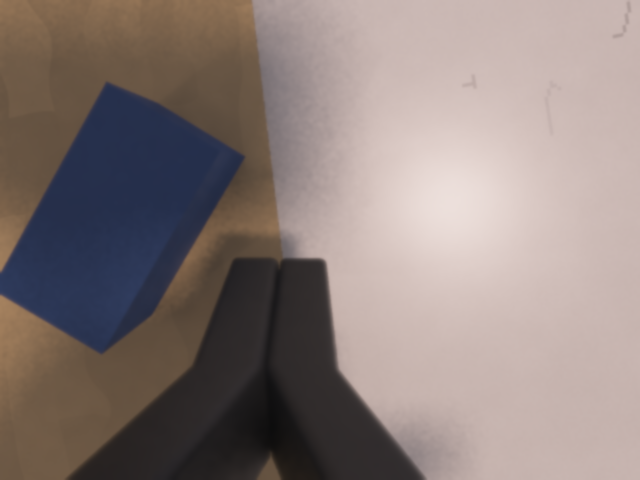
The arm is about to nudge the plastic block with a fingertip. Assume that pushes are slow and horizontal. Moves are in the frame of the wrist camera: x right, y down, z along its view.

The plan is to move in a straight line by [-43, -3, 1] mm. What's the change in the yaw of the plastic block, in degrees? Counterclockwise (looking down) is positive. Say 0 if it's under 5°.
-49

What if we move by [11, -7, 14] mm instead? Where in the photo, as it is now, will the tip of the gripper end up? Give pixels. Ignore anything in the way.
[334, 265]
